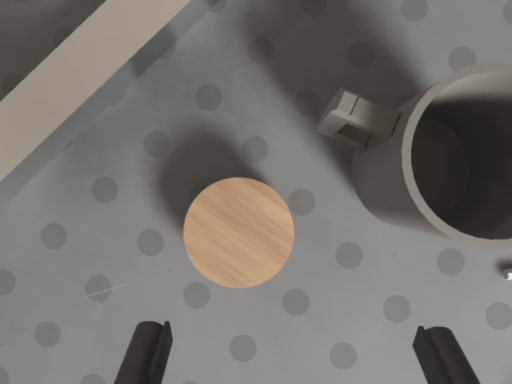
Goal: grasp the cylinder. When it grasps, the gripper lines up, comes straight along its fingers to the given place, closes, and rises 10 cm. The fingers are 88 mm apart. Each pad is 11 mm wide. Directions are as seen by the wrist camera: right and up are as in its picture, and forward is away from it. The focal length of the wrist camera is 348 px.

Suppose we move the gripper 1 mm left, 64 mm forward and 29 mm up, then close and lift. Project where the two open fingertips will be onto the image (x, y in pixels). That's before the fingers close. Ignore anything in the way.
[197, 231] and [359, 233]

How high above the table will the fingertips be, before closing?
21 mm

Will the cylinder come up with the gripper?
No.
